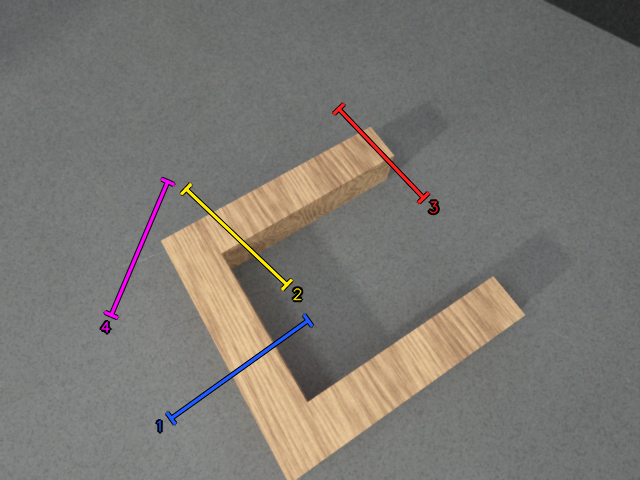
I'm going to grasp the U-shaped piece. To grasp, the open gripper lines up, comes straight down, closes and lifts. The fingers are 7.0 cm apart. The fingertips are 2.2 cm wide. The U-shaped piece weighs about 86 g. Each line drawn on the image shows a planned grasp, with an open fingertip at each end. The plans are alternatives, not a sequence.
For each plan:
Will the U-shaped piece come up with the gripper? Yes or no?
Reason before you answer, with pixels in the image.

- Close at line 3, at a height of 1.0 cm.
Open fingertips: (338, 108) and (423, 197)
Way in: clear.
The fingers overlap it by 1.3 cm from their tips.
Width at the pads: 2.0 cm
Once gripped, the pads press on it head-on.
Weight: about 86 g
Center of mass: (314, 296), 8.3 cm horizontally from the middle of where it's gripped
The pads can hold that.
Answer: Yes

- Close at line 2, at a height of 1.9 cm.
Open fingertips: (186, 189) and (286, 284)
Way in: clear.
The fingers overlap it by 0.4 cm from their tips.
Width at the pads: 2.5 cm
Once gripped, the pads press on it head-on.
Weight: about 86 g
Center of mass: (314, 296), 5.1 cm horizontally from the middle of where it's gripped
The pads can hold that.
Answer: Yes
